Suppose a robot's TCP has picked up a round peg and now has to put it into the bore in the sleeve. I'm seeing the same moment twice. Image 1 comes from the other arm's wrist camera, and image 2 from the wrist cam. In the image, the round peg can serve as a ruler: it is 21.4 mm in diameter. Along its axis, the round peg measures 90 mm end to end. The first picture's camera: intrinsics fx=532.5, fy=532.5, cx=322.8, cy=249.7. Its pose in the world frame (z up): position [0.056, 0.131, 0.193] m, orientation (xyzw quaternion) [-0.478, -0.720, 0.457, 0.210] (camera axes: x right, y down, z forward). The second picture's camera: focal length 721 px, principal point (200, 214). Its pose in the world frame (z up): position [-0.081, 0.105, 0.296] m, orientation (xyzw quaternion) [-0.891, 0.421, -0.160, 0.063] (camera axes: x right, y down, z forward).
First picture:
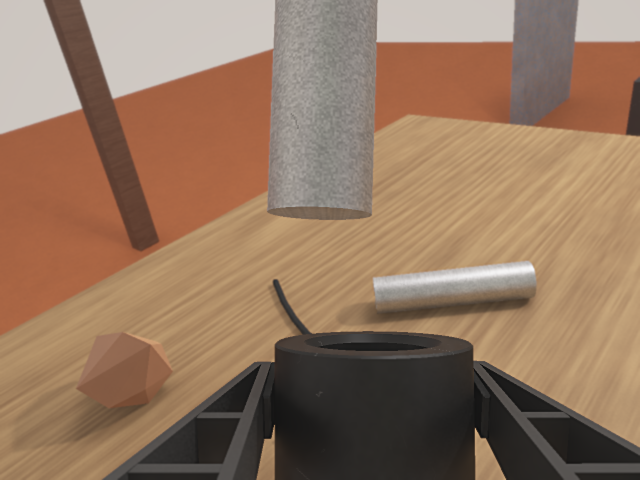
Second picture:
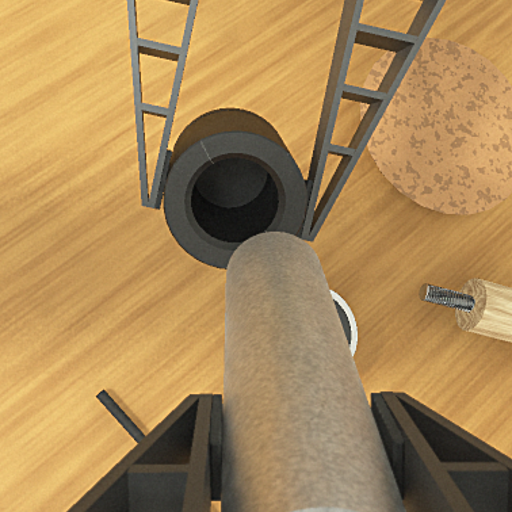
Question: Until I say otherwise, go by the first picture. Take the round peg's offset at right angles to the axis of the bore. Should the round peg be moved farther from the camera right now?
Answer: No
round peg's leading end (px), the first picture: (319, 213)
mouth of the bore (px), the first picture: (372, 341)
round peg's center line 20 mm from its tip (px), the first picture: (322, 117)
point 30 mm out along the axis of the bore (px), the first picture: (370, 180)
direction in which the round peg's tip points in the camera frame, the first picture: [-0.03, 1.00, -0.06]
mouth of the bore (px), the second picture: (235, 202)
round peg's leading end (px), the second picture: (274, 277)
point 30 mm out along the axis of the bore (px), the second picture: (241, 239)
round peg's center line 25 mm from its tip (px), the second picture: (281, 325)
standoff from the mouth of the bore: 24.8 mm
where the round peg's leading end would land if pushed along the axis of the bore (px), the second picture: (265, 242)
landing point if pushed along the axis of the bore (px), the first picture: (320, 336)
